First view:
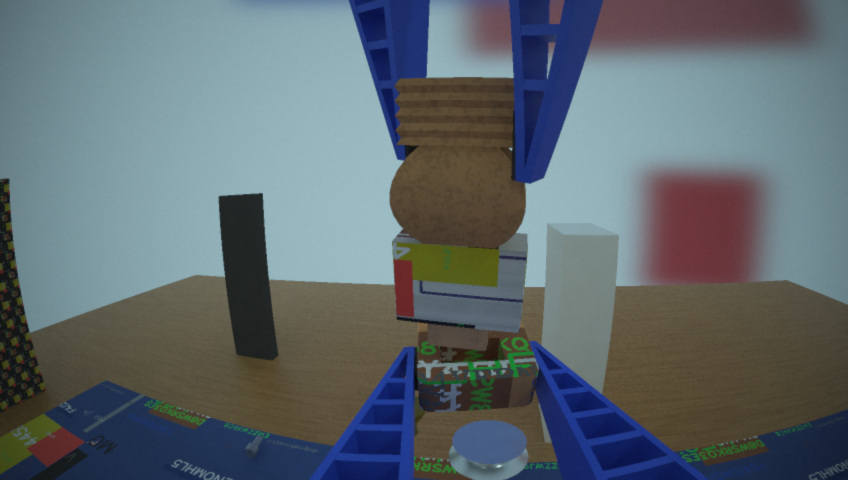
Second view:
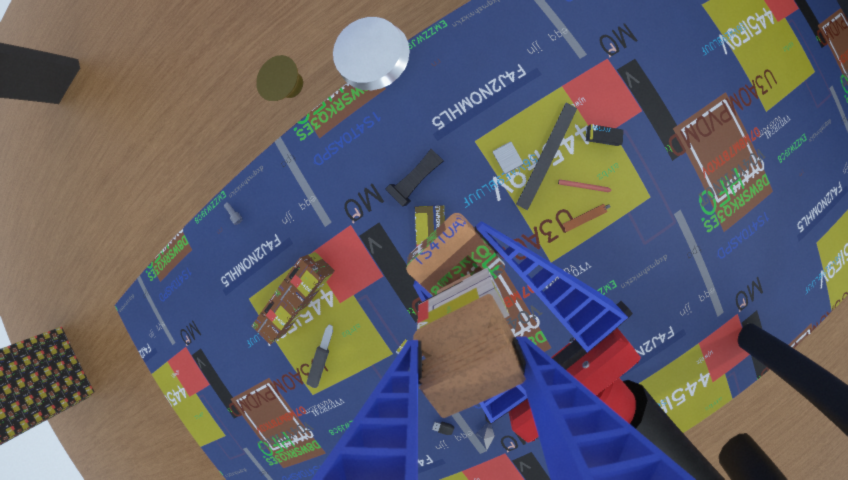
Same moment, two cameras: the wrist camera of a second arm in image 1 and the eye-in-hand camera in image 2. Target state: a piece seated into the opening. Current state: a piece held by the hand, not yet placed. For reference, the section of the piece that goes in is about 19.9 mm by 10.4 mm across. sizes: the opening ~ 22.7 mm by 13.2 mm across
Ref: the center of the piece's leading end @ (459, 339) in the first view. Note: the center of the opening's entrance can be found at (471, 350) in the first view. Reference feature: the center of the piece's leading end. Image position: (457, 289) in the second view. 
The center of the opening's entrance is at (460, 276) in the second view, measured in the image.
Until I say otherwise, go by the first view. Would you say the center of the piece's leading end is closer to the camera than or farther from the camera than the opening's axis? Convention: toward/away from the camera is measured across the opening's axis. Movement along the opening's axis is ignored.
Closer
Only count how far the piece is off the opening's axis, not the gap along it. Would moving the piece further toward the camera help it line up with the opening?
No
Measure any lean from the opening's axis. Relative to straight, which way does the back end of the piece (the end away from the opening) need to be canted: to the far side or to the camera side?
Camera side
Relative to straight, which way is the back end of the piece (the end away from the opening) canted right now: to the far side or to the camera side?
Far side
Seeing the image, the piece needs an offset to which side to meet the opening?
The right
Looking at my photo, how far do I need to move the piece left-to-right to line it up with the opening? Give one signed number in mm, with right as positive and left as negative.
+4.5 mm
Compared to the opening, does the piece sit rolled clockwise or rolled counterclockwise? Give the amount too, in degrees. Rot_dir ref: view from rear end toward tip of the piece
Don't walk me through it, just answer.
Clockwise, 14 degrees
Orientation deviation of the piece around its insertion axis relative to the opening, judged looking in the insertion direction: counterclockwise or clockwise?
clockwise
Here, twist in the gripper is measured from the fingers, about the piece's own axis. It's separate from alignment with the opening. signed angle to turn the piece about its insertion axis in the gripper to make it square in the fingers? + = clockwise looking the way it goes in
+29°
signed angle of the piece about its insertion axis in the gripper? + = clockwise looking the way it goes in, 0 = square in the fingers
-29°
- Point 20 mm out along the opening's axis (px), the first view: (473, 303)
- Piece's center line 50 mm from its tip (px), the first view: (462, 198)
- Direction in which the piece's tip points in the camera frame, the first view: [0.02, 0.93, 0.36]
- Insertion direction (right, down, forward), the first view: [0.02, 0.92, 0.39]
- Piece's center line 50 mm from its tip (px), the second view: (465, 337)
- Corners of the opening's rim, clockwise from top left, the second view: (437, 281), (467, 254), (483, 270), (453, 296)
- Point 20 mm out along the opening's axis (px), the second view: (464, 292)
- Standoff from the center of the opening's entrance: 6.7 mm
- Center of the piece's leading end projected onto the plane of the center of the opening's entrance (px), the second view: (456, 284)
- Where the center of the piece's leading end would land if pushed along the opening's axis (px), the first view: (458, 354)
